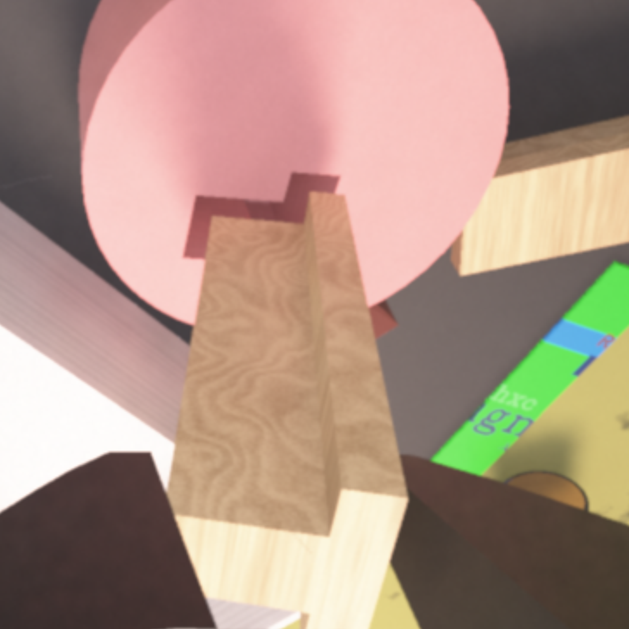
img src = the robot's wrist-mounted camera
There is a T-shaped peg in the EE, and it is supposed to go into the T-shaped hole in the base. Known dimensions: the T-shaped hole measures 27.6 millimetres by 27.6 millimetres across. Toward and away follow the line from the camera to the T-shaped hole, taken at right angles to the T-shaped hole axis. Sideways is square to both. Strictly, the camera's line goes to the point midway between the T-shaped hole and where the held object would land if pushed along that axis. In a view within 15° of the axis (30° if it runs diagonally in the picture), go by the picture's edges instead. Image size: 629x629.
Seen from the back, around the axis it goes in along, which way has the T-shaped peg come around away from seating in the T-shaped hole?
Counterclockwise
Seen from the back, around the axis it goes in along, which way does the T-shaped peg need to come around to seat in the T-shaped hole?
Clockwise
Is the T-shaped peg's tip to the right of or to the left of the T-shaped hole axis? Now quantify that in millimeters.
right, 1.8 mm
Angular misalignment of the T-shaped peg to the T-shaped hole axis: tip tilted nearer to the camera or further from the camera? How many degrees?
further, 13°
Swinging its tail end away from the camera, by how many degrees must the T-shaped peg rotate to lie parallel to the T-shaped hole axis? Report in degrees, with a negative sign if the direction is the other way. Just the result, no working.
13
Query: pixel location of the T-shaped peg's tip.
[270, 248]
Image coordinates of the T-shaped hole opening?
[254, 232]
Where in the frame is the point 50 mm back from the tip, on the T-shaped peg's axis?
[269, 371]
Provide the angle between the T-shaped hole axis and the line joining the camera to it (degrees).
33°
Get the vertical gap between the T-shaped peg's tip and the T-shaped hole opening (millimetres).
7.2 mm
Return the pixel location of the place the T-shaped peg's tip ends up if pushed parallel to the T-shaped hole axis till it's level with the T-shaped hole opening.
[263, 230]
